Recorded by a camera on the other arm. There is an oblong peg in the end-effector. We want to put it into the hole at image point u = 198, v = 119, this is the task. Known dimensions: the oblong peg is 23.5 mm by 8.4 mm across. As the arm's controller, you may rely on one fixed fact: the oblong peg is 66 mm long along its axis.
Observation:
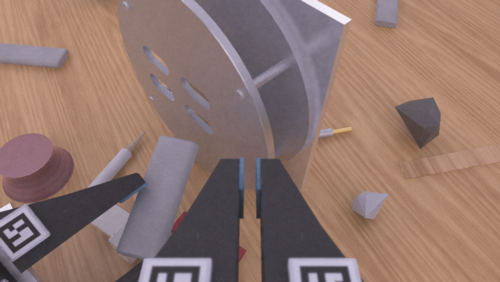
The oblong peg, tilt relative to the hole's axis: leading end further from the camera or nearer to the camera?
further
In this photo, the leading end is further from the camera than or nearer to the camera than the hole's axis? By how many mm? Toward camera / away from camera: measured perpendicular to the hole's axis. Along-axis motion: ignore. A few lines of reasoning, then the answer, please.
Leading end at (179, 140), hole at (198, 119)
Gap along the axis ≈ 21.2 mm
Pushed straight in, it lands at (208, 121)
Its miss has a component of 7.0 px nearer to the camera
Scale that way ≈ 0.61 px/mm
Offset = 7.0 / 0.61 = 11.5 mm
Answer: nearer, 11.5 mm
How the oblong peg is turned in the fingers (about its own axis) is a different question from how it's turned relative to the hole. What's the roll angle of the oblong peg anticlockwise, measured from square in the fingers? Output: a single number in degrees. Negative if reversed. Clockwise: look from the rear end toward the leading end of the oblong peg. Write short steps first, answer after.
Across its leading end, its midline runs from (162, 137) to (197, 144)
Square in the fingers, that would run from (162, 133) to (195, 148)
So it's rolled about 33° anticlockwise
Answer: 33
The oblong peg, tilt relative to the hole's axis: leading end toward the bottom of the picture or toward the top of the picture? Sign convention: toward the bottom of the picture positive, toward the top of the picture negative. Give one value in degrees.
-33
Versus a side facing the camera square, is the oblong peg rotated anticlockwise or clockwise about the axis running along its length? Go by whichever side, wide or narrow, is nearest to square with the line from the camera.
anticlockwise
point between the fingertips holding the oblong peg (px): (163, 208)
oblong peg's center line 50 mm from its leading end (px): (149, 226)
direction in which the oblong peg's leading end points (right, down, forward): [0.23, -0.88, 0.42]
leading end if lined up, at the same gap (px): (170, 137)
